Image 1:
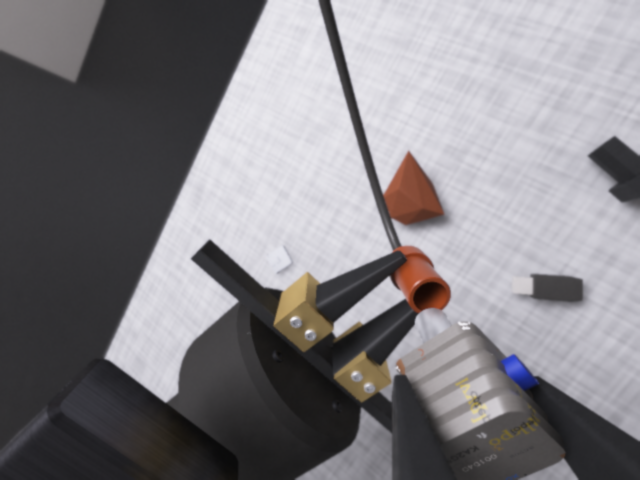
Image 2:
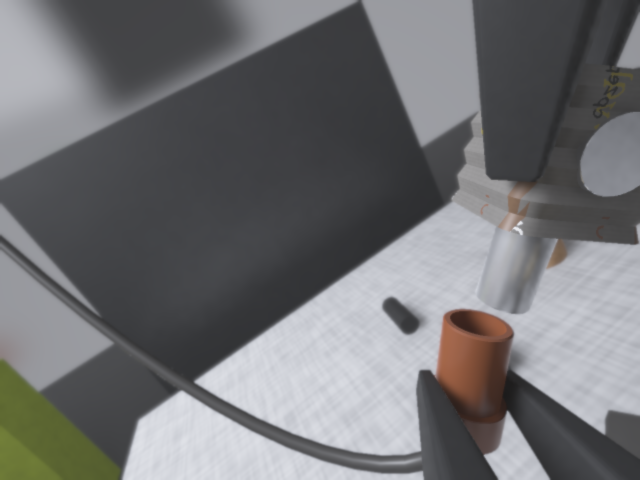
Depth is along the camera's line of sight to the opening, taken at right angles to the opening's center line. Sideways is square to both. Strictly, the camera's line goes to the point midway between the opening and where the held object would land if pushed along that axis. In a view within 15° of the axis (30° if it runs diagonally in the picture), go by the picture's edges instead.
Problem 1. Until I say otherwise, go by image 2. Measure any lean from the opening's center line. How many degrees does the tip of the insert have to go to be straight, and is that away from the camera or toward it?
3.2°, toward the camera
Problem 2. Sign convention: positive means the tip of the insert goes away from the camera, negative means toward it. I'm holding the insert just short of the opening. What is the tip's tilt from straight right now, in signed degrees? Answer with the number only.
3.2
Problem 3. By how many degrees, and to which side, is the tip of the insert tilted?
7.2° to the left
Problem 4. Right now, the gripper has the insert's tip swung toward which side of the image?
Left
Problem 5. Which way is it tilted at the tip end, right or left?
left
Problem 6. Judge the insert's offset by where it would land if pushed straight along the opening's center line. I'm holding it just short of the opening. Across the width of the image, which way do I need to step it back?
To the left.
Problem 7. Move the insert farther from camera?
Yes
